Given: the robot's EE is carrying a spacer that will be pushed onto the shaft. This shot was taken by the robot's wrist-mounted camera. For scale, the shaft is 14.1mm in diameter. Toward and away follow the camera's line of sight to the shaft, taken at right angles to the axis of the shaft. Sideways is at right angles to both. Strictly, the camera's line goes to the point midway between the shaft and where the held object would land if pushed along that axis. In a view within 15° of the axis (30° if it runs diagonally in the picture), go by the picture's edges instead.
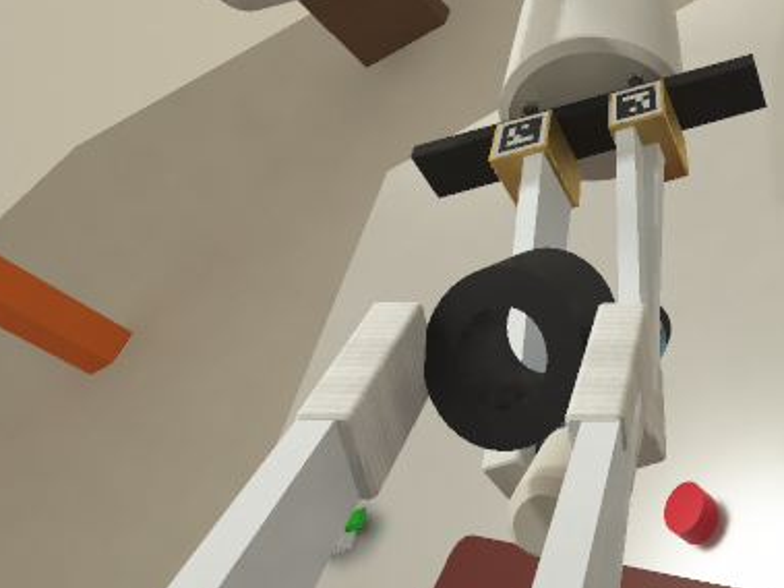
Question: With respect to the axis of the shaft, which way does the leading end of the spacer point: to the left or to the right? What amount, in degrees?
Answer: Right, 10°
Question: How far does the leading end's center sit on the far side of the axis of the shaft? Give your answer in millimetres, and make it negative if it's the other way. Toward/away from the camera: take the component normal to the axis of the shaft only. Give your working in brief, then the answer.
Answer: Leading end at (547, 327), shaft at (542, 524)
Gap along the axis ≈ 2.8 mm
Pushed straight on, it lands at (552, 320)
Its miss has a component of 176.7 px nearer to the camera
Scale that way ≈ 5.86 px/mm
Offset = 176.7 / 5.86 = 30.2 mm
=> -30.2
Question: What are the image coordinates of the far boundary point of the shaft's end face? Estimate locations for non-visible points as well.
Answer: (526, 550)
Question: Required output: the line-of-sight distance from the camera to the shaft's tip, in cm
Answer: 15.1 cm
